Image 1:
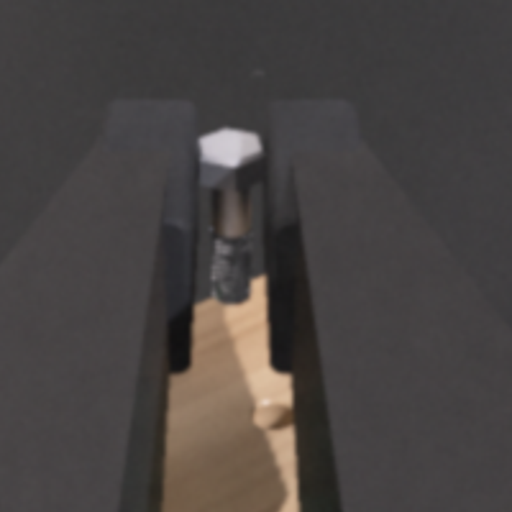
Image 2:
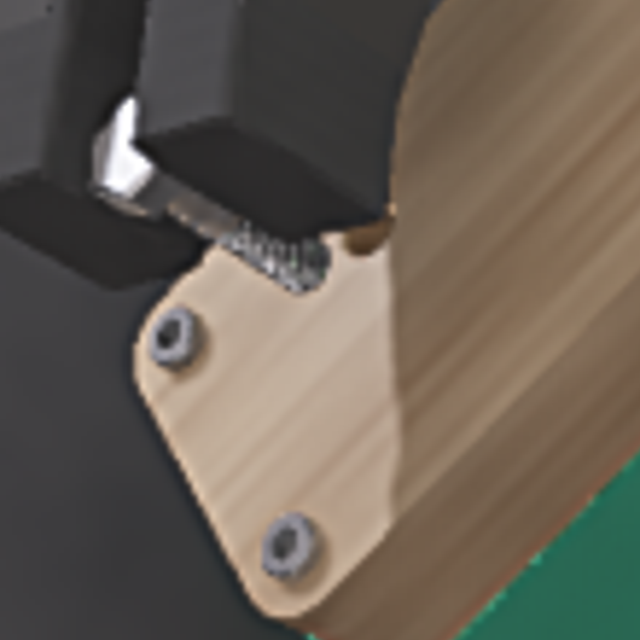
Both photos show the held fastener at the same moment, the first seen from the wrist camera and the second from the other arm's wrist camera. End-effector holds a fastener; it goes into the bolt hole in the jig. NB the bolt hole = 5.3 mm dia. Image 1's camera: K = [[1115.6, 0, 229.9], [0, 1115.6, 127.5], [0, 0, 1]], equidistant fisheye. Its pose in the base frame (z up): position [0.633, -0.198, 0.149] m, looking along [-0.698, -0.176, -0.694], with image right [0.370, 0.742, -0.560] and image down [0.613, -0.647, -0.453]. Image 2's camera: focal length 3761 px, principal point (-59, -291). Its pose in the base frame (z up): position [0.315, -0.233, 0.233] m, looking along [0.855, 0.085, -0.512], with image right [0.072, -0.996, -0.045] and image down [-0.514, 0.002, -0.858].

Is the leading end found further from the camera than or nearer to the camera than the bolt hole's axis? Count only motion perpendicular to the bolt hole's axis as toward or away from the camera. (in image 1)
further

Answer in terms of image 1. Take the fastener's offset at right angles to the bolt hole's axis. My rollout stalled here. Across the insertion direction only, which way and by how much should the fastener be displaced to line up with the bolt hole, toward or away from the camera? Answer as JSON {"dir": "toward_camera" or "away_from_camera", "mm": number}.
{"dir": "toward_camera", "mm": 10}
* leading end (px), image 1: (232, 295)
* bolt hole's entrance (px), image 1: (274, 414)
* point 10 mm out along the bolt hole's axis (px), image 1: (275, 351)
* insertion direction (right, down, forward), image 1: [0.00, 0.90, 0.43]
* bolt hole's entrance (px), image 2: (367, 226)
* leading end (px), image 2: (310, 268)
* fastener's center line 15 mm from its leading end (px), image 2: (184, 184)
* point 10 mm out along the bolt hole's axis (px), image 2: (287, 176)
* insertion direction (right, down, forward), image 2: [0.70, 0.48, 0.52]
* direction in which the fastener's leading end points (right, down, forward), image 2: [0.69, 0.50, 0.51]
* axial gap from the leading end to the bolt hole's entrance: 11 mm
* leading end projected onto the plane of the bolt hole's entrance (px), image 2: (402, 325)
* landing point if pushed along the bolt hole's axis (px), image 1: (232, 366)
